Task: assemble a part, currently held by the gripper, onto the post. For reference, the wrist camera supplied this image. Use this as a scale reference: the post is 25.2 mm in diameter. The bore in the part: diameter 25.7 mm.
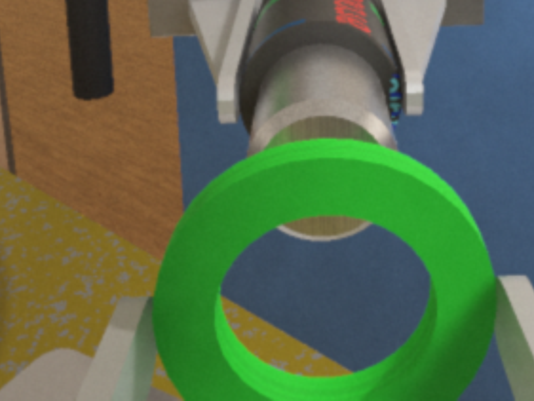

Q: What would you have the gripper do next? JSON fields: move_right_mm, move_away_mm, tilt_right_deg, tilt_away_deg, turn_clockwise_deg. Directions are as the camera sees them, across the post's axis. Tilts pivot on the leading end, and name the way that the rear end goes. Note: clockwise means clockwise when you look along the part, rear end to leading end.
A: {"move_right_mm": 0.0, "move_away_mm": 0.0, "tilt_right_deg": 0, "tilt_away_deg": 0, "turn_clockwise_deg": 0}
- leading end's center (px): (326, 287)
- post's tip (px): (323, 177)
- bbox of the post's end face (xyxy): [256, 115, 388, 236]
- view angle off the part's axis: 37°
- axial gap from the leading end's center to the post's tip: 0.0264 m
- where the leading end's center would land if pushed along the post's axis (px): (323, 177)
